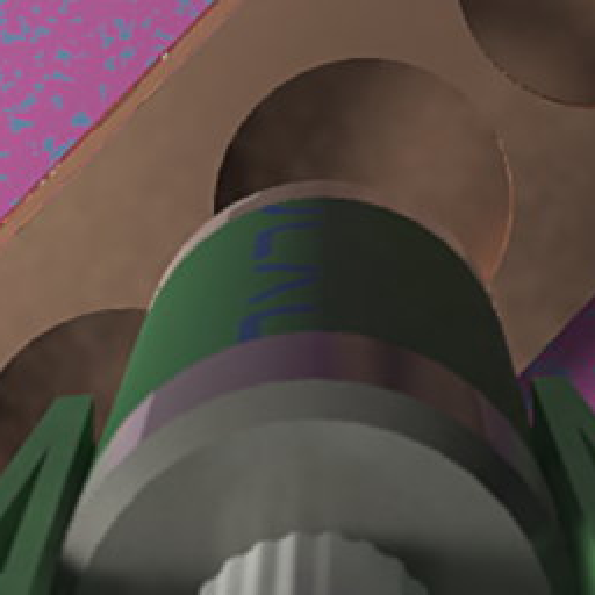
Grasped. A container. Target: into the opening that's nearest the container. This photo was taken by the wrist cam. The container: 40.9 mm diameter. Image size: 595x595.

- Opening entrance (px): x=364, y=207
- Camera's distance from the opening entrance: 19.2 cm

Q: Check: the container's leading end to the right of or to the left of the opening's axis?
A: Left

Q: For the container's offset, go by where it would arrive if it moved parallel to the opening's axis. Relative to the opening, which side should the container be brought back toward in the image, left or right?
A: Right
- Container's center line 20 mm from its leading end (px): x=320, y=445

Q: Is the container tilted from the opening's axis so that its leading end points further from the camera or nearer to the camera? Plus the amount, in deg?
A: 3.1° further

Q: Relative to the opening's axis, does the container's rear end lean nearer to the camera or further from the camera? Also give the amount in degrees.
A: 3.1° nearer
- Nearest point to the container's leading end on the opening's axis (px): x=390, y=320
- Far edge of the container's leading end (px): x=350, y=514
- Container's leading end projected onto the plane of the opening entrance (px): x=309, y=234
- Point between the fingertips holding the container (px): x=315, y=470

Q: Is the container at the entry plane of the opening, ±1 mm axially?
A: No
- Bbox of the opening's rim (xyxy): [214, 58, 511, 355]
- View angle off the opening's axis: 21.3°

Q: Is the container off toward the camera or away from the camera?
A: away from the camera

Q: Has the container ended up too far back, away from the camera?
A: Yes
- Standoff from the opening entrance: 34.6 mm
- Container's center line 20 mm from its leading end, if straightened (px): x=334, y=453
